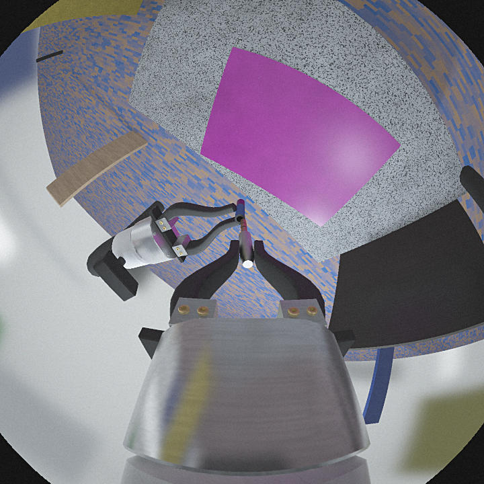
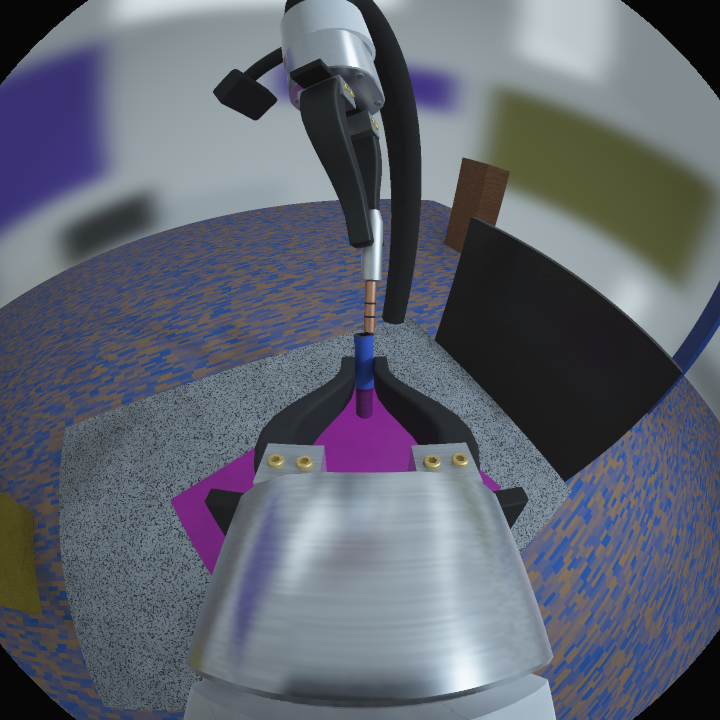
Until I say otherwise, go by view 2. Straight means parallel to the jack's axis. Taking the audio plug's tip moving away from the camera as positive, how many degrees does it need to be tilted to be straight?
2.8°
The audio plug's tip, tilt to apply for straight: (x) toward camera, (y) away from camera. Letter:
y
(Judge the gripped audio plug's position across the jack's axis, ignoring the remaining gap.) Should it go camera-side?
Yes.
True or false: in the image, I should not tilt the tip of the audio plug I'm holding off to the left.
True
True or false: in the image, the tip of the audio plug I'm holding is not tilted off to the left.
False
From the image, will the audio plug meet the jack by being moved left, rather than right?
Yes
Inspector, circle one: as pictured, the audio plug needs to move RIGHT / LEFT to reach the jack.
Left
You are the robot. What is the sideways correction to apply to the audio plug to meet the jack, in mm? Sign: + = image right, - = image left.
-3 mm
